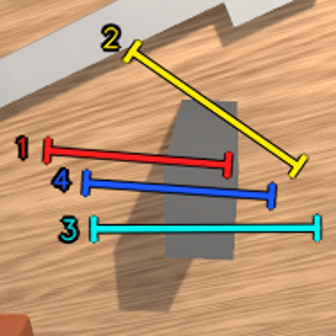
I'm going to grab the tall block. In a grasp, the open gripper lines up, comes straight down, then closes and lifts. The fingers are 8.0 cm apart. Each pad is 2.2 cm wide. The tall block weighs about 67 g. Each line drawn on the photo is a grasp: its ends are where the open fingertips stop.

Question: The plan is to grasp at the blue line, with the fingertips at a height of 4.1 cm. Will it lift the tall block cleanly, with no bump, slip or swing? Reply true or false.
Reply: true
